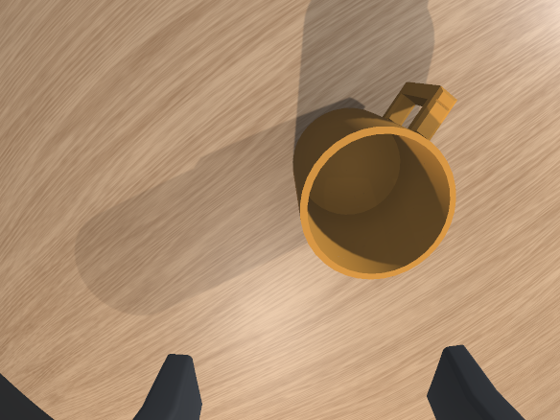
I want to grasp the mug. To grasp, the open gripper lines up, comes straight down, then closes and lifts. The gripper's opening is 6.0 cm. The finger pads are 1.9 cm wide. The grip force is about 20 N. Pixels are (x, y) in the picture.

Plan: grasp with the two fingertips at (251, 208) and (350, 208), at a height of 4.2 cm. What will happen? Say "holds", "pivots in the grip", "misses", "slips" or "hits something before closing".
holds
